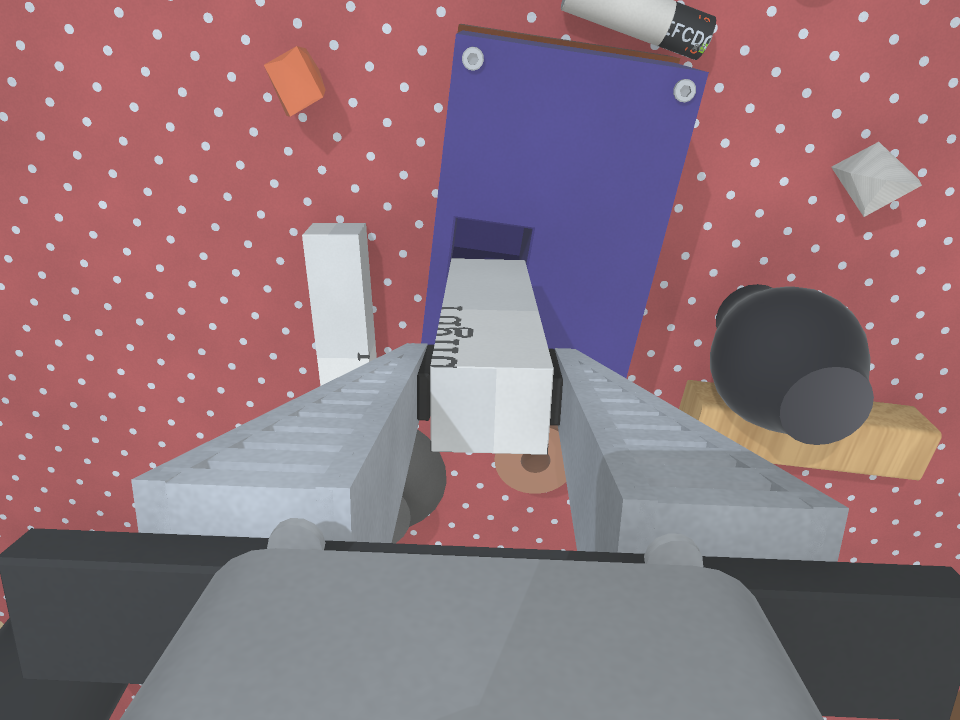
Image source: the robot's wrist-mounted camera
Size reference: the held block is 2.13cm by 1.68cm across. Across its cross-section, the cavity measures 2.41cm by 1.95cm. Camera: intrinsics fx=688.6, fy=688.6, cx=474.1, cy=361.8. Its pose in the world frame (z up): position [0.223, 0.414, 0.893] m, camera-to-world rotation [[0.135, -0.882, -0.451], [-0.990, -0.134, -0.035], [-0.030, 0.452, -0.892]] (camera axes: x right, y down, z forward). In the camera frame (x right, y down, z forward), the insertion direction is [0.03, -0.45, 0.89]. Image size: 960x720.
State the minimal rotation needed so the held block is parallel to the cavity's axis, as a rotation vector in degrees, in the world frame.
[0, -6, 0]

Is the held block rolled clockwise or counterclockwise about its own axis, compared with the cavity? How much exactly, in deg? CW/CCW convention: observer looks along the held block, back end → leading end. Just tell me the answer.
Counterclockwise, 6.6°

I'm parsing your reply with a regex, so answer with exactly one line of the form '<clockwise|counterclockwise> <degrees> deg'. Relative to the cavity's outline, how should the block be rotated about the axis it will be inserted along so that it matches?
clockwise 6.6 deg

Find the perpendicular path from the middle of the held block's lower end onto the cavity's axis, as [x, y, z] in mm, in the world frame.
[4.4, 0.1, 0.0]
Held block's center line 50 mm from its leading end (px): [488, 343]
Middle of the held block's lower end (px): [487, 287]
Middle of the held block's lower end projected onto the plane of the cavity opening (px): [488, 267]

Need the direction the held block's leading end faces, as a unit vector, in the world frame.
[-0.11, 0.00, -0.99]
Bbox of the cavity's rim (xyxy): [448, 218, 532, 288]

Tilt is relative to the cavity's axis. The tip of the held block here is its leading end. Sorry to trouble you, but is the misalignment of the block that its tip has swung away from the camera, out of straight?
Yes

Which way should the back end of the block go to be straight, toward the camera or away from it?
Away from the camera, by 6.0°.

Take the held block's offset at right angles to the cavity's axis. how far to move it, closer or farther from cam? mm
closer, 4 mm
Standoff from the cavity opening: 18 mm
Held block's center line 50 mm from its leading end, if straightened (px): [484, 364]
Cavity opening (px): [489, 254]

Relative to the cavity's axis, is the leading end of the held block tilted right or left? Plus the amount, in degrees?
Left, 0.9°
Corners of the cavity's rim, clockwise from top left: [455, 218], [532, 229], [522, 288], [448, 277]
